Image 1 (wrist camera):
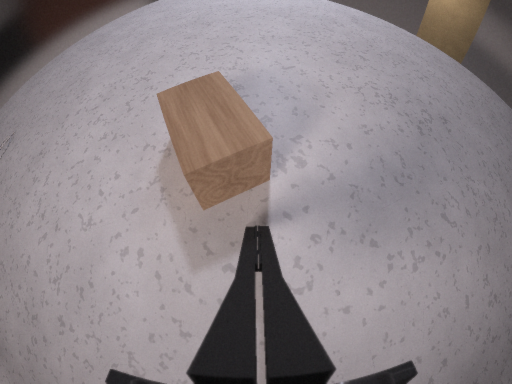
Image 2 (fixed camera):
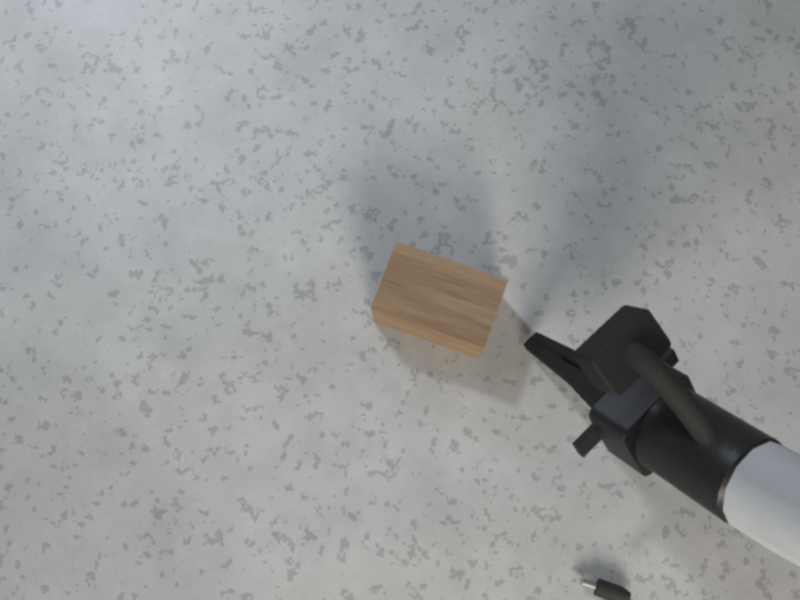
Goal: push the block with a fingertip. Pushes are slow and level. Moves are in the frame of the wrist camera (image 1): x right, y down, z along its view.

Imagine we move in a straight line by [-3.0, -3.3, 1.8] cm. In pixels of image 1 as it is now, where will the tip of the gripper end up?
[214, 177]

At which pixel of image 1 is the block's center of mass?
[210, 133]

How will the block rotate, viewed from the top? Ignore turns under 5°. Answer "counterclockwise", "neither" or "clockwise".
clockwise

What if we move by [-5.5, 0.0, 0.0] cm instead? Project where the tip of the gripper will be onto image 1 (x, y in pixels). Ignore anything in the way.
[172, 227]

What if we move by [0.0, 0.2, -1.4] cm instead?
[257, 236]
